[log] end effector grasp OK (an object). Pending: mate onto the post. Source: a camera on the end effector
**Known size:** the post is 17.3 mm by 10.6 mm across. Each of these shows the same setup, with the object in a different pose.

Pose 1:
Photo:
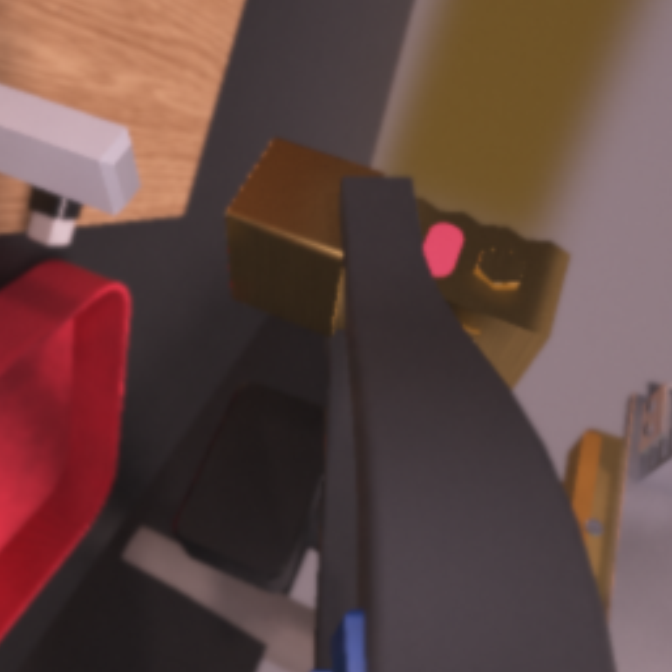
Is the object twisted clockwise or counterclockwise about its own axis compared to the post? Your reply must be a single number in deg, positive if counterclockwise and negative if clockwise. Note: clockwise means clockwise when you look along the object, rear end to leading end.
0
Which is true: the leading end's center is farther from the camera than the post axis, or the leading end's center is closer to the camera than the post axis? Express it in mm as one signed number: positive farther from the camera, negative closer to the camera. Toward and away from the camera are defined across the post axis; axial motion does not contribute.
0
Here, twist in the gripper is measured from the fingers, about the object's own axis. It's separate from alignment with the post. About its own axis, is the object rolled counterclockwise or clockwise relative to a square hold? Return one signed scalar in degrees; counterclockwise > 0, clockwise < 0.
0
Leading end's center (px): [252, 221]
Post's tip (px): [128, 175]
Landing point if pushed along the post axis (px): [128, 175]
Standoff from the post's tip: 30 mm

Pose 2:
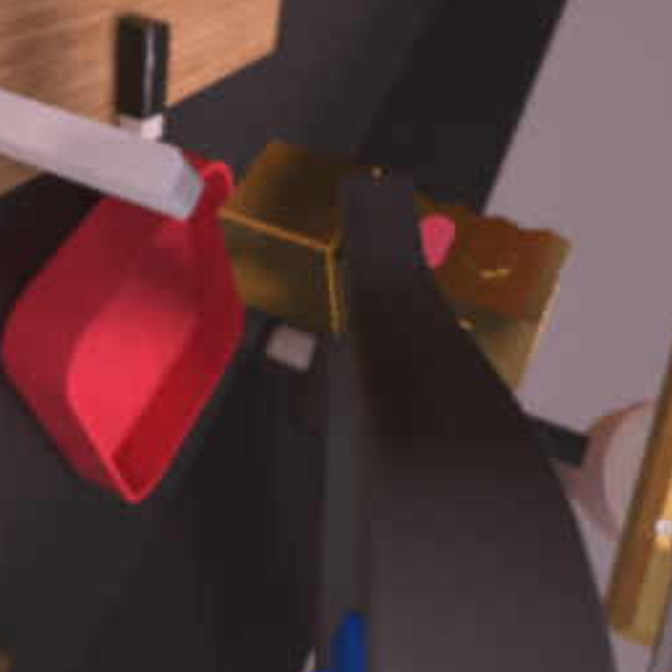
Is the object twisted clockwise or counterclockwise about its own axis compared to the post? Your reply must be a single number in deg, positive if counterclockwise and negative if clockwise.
-24
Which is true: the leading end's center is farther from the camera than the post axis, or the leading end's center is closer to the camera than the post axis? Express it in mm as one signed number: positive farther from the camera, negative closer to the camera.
-1
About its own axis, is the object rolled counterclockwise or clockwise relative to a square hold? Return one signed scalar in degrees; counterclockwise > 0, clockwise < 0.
0
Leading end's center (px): [256, 224]
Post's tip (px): [188, 188]
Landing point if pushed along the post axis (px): [183, 198]
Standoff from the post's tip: 18 mm

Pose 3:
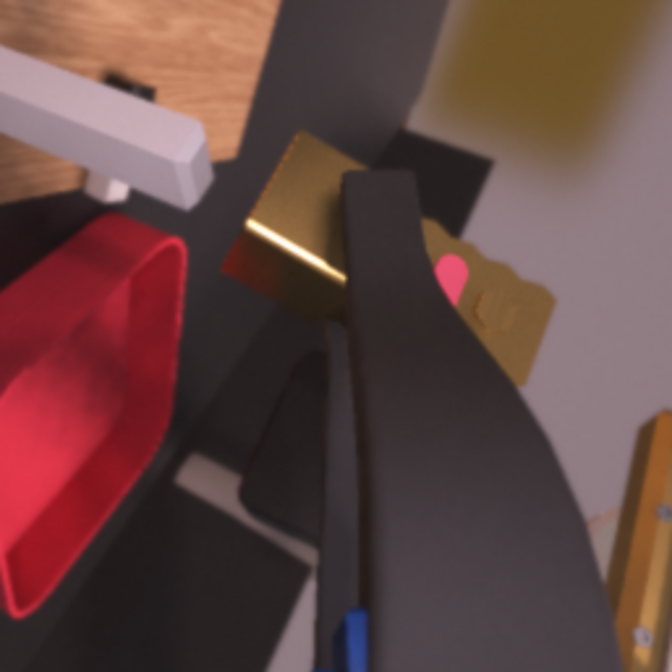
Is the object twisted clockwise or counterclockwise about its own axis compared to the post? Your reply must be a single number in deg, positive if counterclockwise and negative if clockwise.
4
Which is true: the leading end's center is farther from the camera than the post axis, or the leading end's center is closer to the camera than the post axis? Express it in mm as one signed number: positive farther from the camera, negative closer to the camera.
-3
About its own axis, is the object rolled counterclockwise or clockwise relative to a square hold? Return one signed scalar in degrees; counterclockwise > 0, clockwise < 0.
12
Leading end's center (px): [257, 204]
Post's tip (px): [201, 171]
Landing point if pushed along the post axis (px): [193, 178]
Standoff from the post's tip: 15 mm

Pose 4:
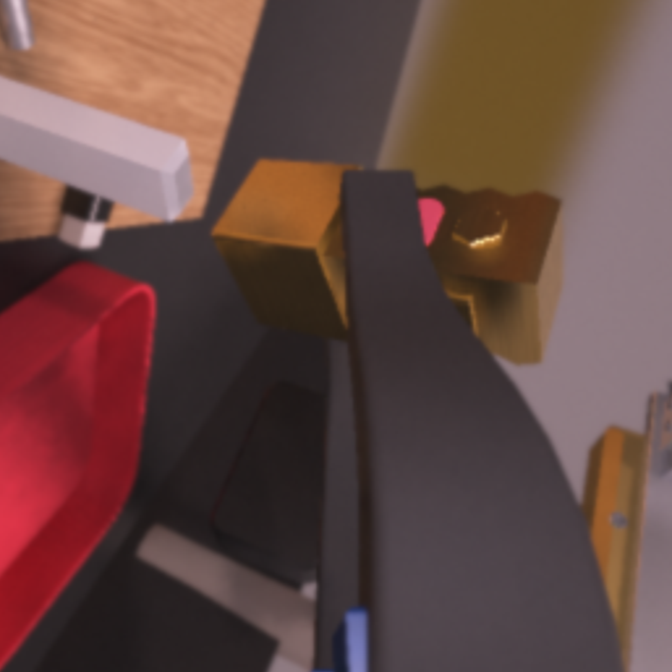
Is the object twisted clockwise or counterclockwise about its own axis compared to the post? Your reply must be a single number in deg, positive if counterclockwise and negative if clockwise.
0
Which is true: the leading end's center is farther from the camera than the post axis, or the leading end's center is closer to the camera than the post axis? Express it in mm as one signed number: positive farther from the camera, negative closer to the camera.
-4
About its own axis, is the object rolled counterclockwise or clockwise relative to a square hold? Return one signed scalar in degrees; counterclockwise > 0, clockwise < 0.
0
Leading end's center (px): [259, 243]
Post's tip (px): [184, 184]
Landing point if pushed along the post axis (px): [167, 209]
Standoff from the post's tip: 22 mm

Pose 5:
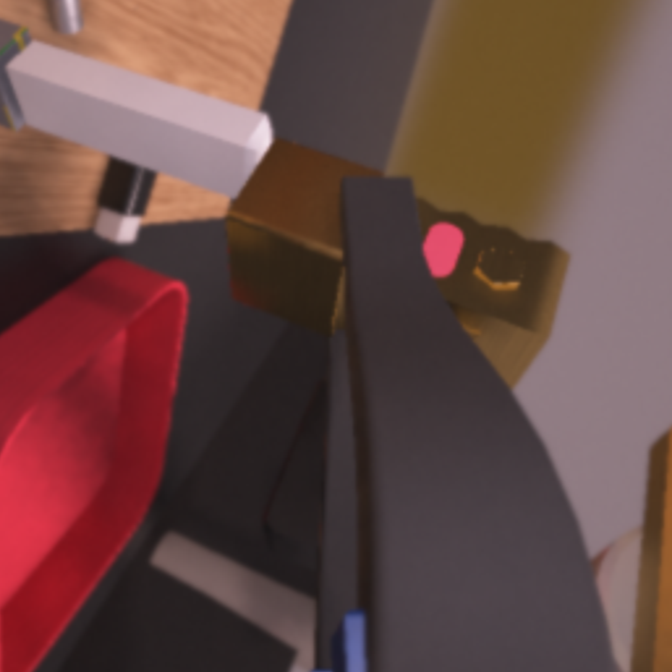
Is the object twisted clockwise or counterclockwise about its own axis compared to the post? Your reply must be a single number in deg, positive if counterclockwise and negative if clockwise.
1
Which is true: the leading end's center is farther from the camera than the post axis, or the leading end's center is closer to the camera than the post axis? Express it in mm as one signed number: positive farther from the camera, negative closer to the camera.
-9
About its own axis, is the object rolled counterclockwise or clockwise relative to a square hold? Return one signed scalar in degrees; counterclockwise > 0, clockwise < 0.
0
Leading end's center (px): [252, 221]
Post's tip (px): [264, 162]
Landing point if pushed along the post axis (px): [233, 213]
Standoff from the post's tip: 4 mm

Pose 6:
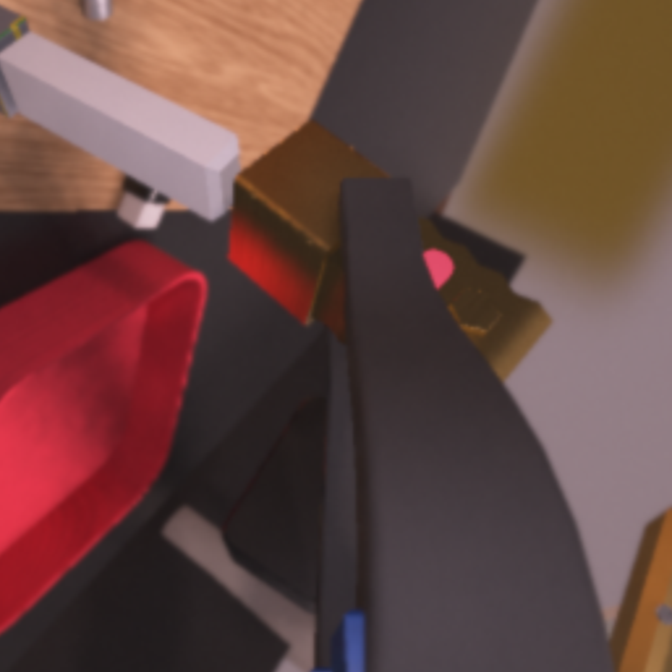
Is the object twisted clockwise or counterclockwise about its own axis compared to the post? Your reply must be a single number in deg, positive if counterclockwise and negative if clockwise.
-1
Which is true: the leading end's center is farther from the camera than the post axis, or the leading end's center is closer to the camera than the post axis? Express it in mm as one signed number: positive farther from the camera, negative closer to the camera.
1
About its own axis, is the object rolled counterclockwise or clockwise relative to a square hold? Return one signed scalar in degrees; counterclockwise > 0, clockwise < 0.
0
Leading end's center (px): [268, 192]
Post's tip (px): [231, 183]
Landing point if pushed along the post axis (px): [238, 176]
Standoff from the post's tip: 8 mm

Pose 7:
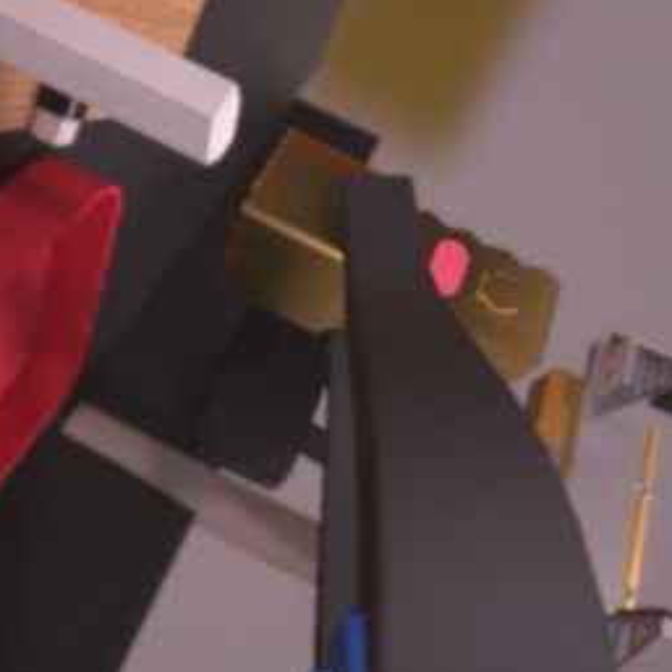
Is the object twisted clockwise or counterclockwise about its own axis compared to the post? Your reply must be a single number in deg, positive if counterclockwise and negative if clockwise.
-5
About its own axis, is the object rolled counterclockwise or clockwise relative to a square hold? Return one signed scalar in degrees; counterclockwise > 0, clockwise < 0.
0
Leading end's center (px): [254, 209]
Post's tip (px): [228, 129]
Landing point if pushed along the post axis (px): [189, 176]
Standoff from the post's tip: 15 mm

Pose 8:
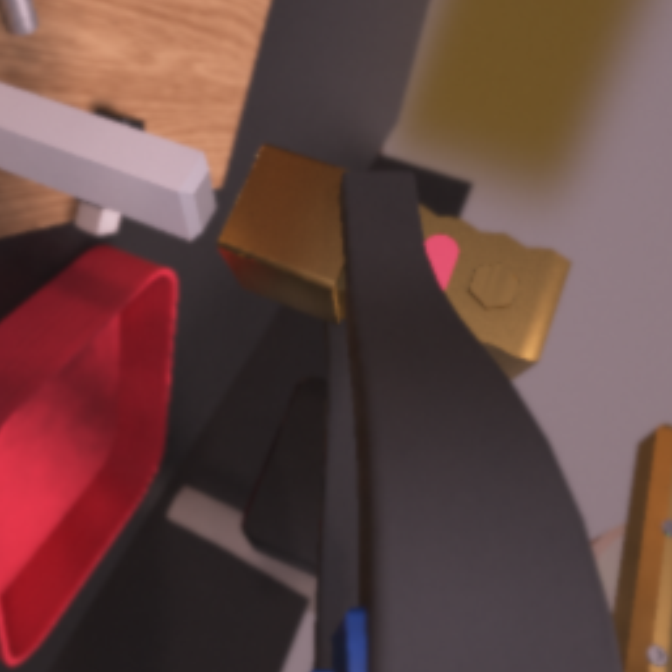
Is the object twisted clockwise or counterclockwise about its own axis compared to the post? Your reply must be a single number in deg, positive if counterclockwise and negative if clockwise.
14
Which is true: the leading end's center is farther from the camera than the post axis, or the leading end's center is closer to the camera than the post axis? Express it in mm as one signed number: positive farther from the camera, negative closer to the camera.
2
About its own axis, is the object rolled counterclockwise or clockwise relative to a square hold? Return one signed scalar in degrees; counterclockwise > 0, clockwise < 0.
19
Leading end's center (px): [252, 220]
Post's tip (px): [205, 201]
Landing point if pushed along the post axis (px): [207, 204]
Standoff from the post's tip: 10 mm
